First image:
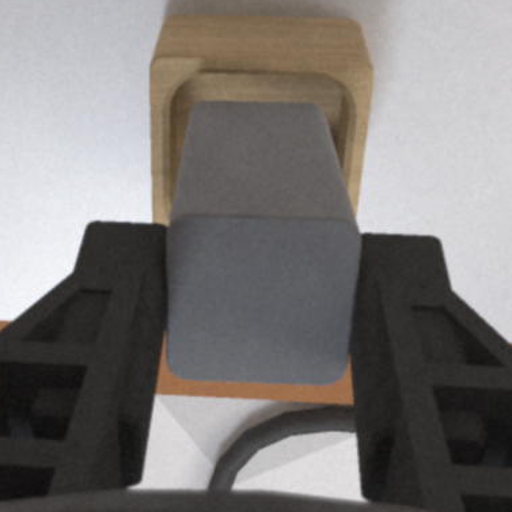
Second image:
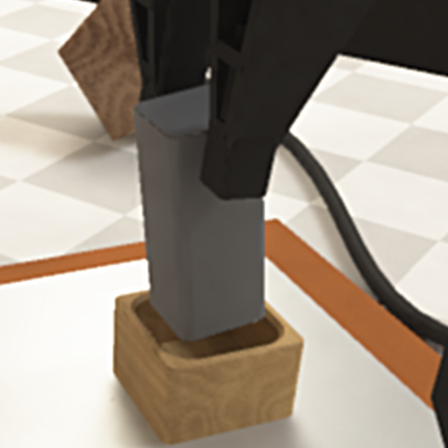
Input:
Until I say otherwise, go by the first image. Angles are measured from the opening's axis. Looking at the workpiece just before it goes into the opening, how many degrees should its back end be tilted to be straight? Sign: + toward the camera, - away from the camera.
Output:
-7.0°

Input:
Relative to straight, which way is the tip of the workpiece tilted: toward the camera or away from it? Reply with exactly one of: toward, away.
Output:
away

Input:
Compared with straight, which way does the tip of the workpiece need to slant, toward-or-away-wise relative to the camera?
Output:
Toward the camera
